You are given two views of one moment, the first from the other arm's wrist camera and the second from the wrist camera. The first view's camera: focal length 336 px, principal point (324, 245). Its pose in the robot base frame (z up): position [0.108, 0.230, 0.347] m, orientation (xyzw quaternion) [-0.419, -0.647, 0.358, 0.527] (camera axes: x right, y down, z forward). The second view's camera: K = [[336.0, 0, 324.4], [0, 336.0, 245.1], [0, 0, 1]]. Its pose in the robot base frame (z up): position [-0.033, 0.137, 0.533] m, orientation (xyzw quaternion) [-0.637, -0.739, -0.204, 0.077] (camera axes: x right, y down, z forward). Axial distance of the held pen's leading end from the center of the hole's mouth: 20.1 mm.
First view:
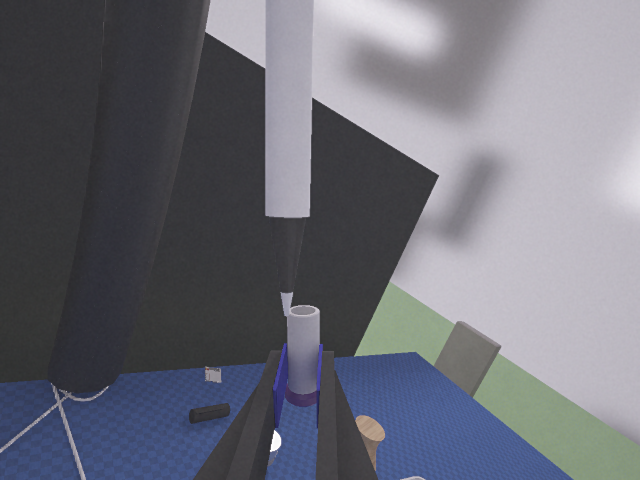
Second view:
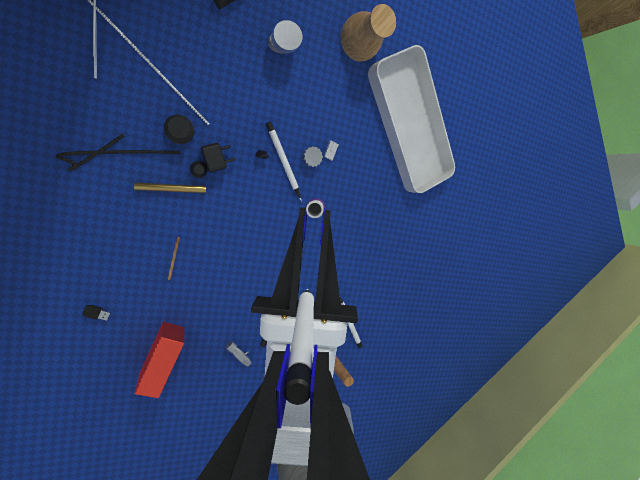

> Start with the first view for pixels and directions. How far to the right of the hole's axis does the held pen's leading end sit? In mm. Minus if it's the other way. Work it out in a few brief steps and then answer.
Leading end at (286, 315), hole at (303, 310)
Gap along the axis ≈ 20.1 mm
Pushed straight in, it lands at (288, 395)
Its miss has a component of 15.2 px left
Scale that way ≈ 3.1 px/mm
Offset = 15.2 / 3.1 = 4.9 mm
=> -4.9
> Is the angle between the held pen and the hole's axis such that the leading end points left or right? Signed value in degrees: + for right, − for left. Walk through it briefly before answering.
Leading end at (286, 315)
50 mm back along its center line: (289, 84)
If it were straight, that would be at (282, 83)
The difference has a component of 6.2 px right
At about 4.89 px/mm, that's 6.2 / 4.89 = 1.3 mm
Its rear end leans asin(1.3 / 50) = 1° that way, so its leading end points left
=> -1
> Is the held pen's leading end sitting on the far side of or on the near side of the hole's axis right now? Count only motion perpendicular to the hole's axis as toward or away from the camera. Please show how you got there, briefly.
Leading end at (286, 315), hole at (303, 310)
Gap along the axis ≈ 20.1 mm
Pushed straight in, it lands at (288, 395)
Its miss has a component of 78.5 px to the near side
Scale that way ≈ 1.38 px/mm
Offset = 78.5 / 1.38 = 56.9 mm
=> near side
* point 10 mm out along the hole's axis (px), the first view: (303, 286)
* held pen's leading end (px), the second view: (307, 289)
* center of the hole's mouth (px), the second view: (314, 209)
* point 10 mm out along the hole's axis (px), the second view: (314, 210)
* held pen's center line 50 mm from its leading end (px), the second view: (305, 313)
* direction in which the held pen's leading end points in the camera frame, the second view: [-0.03, -0.14, 0.99]
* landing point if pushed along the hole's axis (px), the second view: (308, 282)
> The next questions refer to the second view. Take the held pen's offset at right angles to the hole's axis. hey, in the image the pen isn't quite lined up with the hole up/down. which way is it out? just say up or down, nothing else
down
